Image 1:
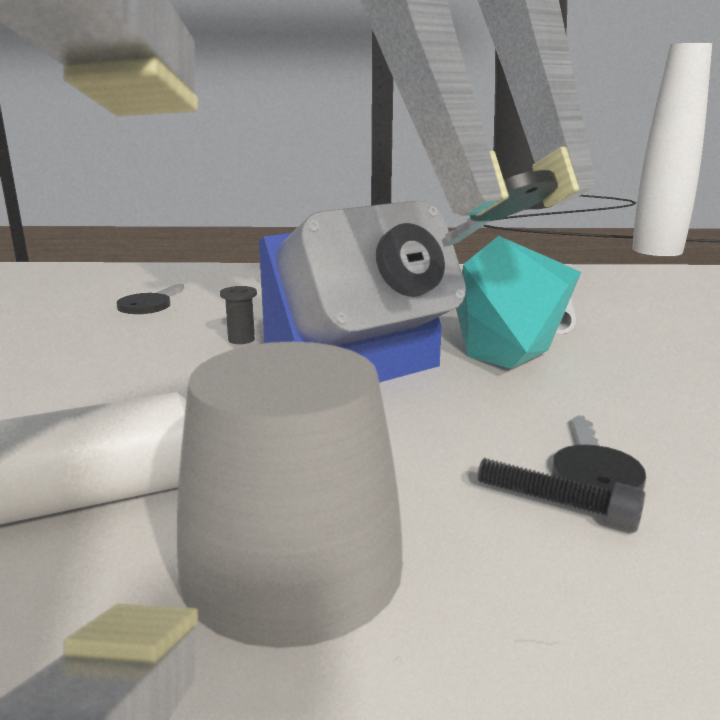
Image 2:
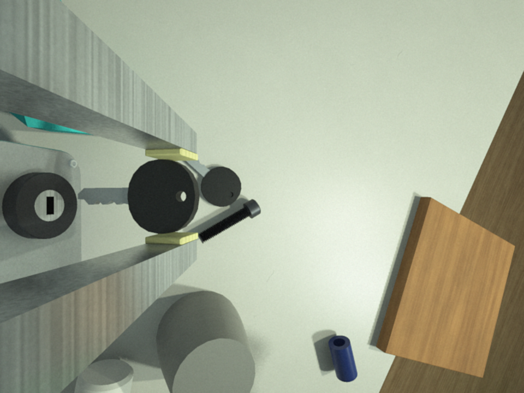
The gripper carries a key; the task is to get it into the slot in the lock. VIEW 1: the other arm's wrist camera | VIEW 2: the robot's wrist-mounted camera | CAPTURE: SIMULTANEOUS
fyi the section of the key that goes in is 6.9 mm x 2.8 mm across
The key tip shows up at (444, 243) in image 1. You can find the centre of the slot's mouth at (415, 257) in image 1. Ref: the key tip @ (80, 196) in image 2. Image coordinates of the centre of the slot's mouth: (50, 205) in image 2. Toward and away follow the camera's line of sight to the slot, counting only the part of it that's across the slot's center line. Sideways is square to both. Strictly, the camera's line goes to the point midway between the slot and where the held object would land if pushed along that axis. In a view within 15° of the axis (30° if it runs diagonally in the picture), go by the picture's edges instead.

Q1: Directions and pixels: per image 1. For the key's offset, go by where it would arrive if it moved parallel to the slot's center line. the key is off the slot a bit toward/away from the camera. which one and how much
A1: away, 3.3 mm
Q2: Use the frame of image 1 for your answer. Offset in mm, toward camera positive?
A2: -3.3 mm
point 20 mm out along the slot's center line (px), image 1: (445, 237)
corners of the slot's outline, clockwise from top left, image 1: (405, 254), (421, 251), (424, 260), (408, 262)
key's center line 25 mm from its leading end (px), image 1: (487, 213)
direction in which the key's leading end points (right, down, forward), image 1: [-0.46, 0.25, 0.85]
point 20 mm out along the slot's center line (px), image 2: (92, 205)
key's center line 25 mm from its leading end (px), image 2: (134, 196)
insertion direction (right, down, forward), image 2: [-0.98, 0.00, 0.18]
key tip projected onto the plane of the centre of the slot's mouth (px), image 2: (51, 196)
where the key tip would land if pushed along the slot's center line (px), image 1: (423, 257)
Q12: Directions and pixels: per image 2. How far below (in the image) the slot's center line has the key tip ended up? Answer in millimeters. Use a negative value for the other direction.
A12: -3.7
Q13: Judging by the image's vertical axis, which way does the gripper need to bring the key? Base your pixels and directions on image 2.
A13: Down
